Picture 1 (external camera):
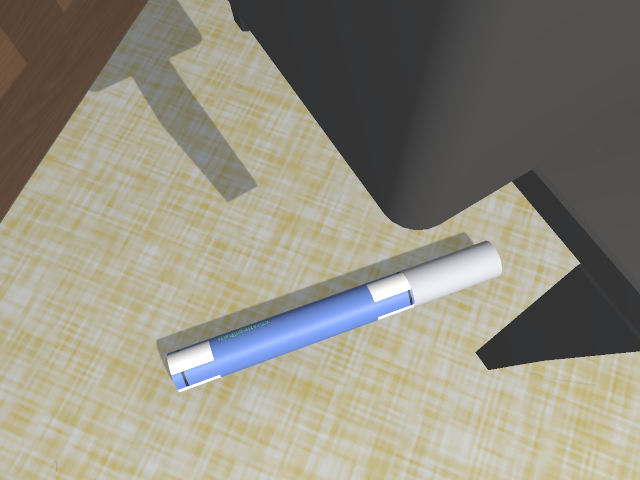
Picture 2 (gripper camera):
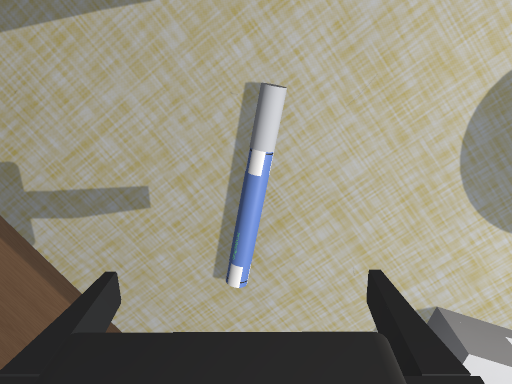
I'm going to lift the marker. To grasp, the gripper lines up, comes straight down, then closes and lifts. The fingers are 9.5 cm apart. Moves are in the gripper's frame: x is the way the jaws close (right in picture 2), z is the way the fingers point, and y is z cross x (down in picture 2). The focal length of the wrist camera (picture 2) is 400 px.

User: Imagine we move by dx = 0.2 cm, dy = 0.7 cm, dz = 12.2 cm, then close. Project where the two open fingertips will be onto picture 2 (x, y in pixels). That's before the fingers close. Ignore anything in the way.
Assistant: (185, 195) and (325, 193)

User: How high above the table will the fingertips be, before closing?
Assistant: 0.5 cm

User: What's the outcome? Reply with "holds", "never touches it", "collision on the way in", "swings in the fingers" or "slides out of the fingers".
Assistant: holds
